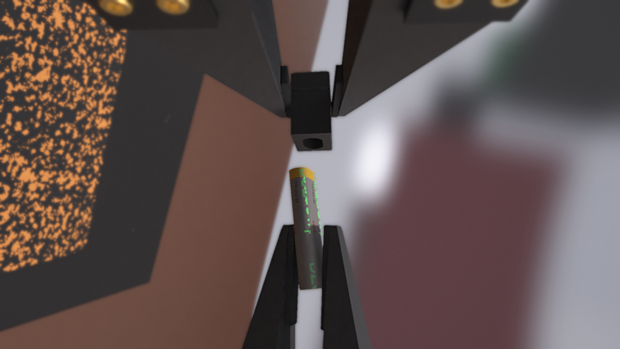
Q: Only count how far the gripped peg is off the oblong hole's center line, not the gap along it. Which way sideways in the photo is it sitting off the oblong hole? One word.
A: left
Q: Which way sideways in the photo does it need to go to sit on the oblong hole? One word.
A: right
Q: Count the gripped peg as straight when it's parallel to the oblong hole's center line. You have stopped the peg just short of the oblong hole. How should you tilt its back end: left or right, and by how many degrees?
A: Left, 5°
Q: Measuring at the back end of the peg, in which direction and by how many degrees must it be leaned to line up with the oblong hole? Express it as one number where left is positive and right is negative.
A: +5°
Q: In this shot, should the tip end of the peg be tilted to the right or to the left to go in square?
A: It should be tilted to the right.
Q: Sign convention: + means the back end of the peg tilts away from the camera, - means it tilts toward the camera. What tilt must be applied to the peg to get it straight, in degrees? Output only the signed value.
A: +4
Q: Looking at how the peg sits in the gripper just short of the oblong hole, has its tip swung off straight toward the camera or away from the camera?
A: Its tip has swung 4° away from the camera.
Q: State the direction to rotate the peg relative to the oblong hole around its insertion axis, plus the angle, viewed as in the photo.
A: clockwise, 17°
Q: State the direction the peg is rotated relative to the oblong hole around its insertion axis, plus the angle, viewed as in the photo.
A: counterclockwise, 17°
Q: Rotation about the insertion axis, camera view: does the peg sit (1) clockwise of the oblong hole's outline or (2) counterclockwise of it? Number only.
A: 2
